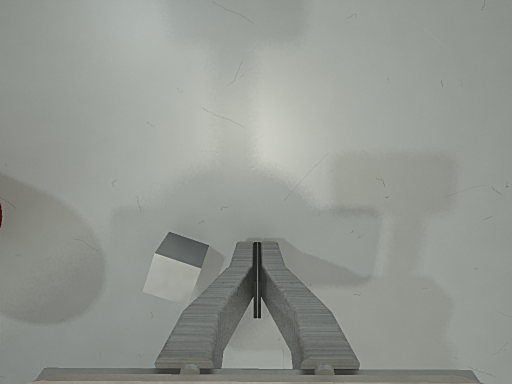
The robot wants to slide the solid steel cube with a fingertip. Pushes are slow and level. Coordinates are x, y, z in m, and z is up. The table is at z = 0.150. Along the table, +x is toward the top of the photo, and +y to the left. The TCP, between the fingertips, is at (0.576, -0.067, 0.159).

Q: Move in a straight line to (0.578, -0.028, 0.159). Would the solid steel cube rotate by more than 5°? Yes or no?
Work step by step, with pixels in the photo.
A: The push goes from (257, 258) to (176, 255).
In the photo, it goes mostly left.
The center of mass is at (177, 267).
The push's line passes above the center of mass.
Pushing left, above the center of mass, turns it counterclockwise.
Answer: Yes

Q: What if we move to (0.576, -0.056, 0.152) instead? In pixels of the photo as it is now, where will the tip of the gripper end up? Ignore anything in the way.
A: (235, 250)

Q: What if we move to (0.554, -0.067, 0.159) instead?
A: (257, 297)
